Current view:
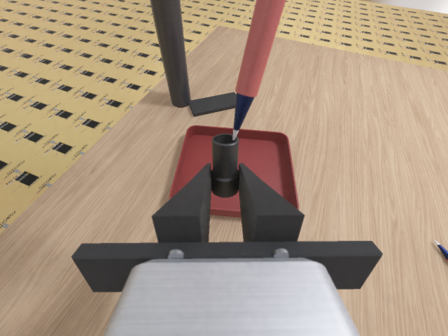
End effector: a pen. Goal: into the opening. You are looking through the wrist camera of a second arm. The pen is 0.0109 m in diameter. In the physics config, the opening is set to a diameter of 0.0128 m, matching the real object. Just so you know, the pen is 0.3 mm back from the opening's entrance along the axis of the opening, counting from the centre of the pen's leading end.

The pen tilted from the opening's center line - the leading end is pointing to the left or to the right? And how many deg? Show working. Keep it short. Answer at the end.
Leading end at [233, 139]
50 mm back along its center line: [262, 30]
If it were straight, that would be at [237, 27]
The difference has a component of 25.6 px to the right
At about 2.46 px/mm, that's 25.6 / 2.46 = 10.4 mm
Its rear end leans asin(10.4 / 50) = 12° that way, so its leading end points to the left
Answer: 12° left

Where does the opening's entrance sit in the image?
[225, 138]

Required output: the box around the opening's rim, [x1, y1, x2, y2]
[214, 134, 236, 143]

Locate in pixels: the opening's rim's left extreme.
[214, 138]

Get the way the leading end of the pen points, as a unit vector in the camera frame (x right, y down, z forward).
[-0.21, 0.81, 0.55]

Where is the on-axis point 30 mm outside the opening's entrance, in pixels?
[225, 81]

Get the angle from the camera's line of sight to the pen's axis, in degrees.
66

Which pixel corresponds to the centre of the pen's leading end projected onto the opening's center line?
[225, 138]

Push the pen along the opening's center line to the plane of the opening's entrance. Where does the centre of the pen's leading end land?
[233, 140]
